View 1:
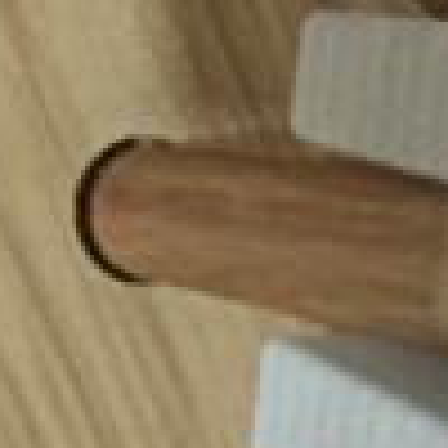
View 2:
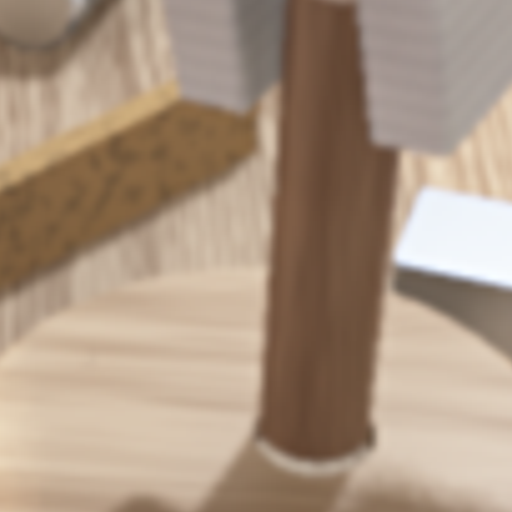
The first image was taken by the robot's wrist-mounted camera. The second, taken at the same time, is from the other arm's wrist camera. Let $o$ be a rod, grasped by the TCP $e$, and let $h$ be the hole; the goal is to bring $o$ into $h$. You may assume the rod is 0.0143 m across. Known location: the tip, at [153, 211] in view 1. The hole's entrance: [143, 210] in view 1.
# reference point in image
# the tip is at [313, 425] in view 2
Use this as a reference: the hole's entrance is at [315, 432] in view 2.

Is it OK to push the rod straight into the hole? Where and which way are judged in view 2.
Yes. It's lined up and straight, so guide it straight in.
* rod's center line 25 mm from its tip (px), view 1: [262, 228]
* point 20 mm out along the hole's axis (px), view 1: [225, 223]
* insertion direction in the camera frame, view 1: [-0.24, 0.06, 0.97]
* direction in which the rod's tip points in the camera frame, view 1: [-0.24, 0.06, 0.97]
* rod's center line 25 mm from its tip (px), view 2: [328, 266]
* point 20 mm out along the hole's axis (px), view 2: [326, 308]
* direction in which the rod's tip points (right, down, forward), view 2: [-0.02, 0.72, 0.69]
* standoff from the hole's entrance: 2 mm
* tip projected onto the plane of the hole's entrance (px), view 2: [312, 434]
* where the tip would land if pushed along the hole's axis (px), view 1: [147, 210]
